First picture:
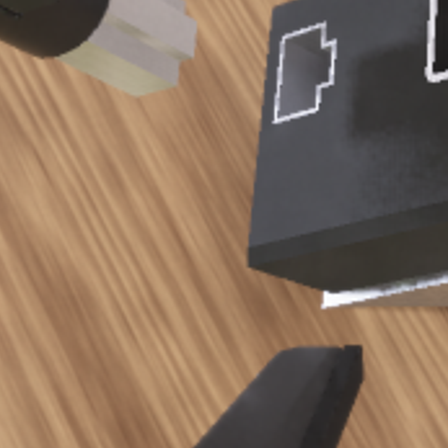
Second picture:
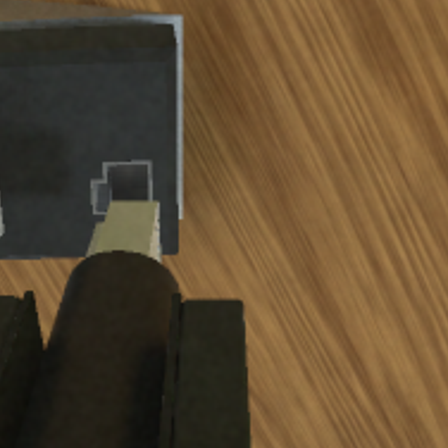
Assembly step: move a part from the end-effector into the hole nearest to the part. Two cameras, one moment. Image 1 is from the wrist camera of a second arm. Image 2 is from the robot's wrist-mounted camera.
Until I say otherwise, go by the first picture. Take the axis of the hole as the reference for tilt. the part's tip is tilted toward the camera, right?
no
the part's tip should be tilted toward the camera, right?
yes
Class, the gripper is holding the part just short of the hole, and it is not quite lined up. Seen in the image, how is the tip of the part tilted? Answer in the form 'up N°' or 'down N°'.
down 3.0°
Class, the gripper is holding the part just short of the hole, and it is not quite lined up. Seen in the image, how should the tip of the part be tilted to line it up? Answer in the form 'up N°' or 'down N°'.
up 3.0°
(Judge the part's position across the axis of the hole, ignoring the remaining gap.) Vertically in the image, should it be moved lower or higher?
Higher
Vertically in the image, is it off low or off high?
Low
